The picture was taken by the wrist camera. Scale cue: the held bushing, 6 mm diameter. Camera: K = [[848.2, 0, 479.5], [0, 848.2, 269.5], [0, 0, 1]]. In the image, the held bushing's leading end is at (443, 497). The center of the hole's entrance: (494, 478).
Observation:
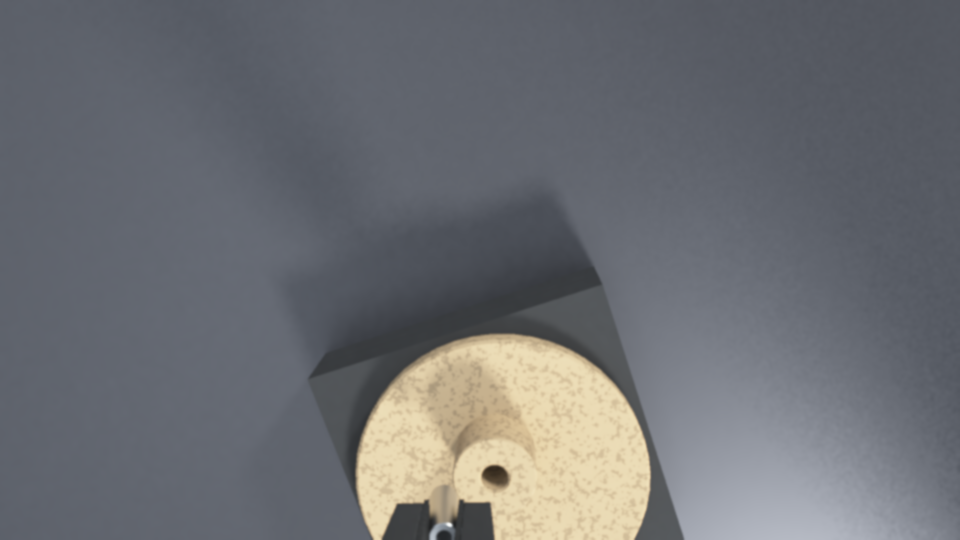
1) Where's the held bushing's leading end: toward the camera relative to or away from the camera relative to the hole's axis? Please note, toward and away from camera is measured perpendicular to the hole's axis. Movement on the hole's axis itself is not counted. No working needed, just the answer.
away
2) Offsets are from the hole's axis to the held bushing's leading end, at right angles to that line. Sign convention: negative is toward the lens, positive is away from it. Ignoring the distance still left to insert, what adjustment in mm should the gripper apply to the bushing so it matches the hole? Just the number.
-4.1
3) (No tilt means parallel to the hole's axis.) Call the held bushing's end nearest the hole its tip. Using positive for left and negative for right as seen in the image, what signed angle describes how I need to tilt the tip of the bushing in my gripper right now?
-4°
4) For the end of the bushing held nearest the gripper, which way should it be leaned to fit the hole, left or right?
left
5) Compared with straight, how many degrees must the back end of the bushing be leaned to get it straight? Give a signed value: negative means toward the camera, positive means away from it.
+6°
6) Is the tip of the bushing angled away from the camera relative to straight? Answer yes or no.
yes
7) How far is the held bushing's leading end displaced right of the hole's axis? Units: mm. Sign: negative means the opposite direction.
-11.1
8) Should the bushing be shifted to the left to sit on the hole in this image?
No
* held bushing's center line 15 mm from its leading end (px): (443, 525)
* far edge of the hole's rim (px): (493, 491)
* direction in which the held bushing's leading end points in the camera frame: [-0.04, -0.12, 0.99]
